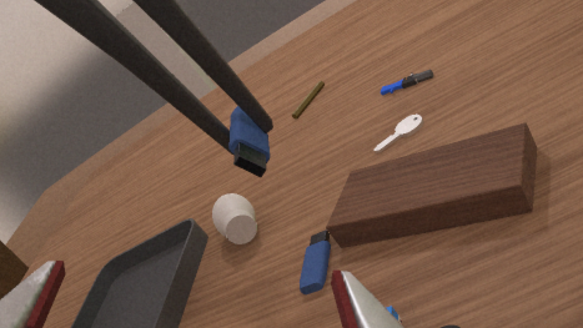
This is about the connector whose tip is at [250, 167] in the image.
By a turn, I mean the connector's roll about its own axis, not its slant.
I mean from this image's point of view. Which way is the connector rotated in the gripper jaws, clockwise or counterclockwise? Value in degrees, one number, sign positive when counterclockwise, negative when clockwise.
21
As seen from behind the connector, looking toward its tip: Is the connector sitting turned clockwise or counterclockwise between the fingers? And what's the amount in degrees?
21° clockwise
